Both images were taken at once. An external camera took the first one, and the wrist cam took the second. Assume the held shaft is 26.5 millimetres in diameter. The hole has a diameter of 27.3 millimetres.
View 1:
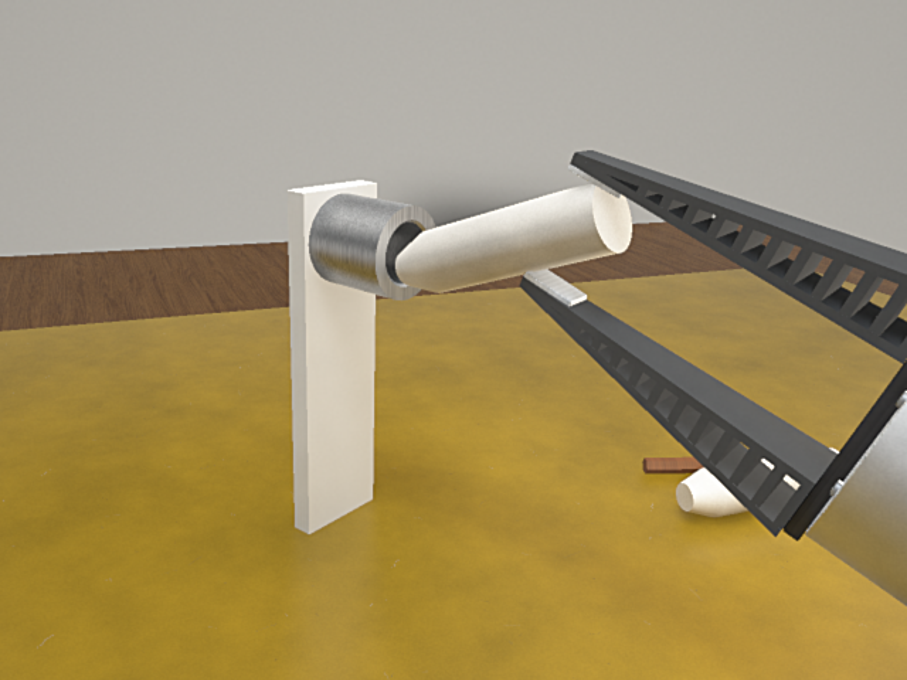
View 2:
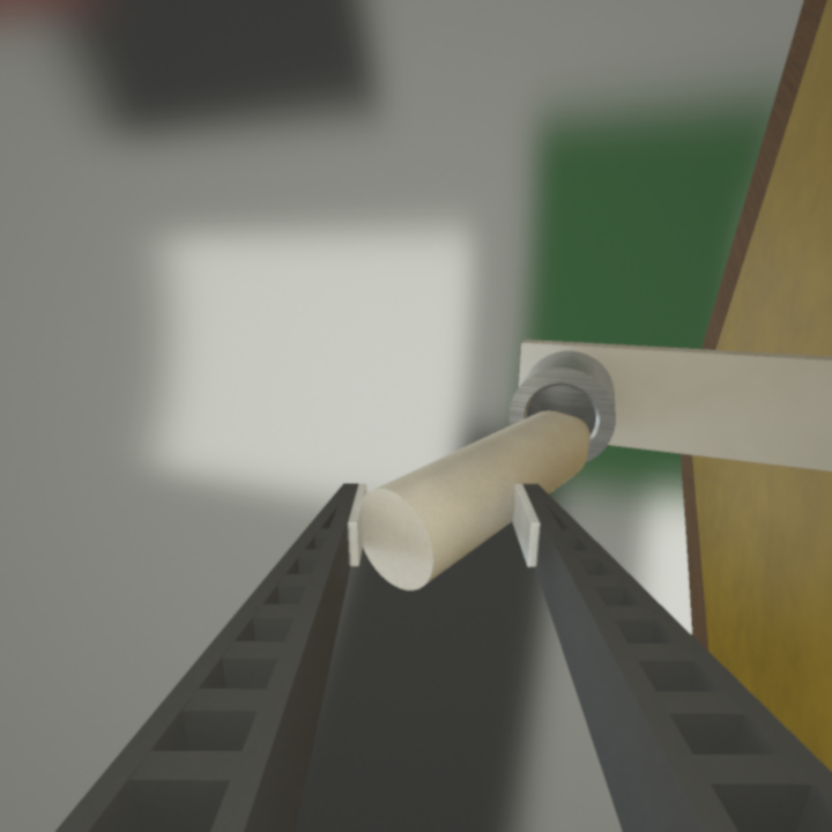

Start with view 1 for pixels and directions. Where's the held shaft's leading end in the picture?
(407,268)
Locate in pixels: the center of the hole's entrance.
(408,253)
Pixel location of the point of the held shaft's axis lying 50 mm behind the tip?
(499,245)
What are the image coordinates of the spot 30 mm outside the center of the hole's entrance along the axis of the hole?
(463,266)
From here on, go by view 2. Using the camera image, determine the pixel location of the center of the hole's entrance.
(560,418)
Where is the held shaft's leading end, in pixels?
(571,434)
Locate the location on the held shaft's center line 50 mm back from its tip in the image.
(503,474)
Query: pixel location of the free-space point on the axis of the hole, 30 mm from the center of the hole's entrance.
(553,443)
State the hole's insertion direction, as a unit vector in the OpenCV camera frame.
[0.35, -0.27, 0.90]
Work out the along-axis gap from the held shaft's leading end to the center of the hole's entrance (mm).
4.1 mm
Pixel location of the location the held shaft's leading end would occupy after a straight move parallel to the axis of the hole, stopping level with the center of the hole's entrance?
(572,431)
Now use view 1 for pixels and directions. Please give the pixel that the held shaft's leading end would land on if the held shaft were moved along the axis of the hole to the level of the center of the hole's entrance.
(400,266)
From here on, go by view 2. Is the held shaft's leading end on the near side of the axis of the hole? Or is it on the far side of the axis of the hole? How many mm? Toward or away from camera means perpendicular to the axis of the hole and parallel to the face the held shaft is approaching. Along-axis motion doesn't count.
far side, 4.1 mm
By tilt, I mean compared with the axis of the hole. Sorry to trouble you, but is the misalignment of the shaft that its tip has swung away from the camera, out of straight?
No
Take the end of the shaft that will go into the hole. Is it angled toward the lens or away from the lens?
Toward the lens
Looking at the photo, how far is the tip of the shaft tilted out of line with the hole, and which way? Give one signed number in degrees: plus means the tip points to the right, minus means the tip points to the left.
21°
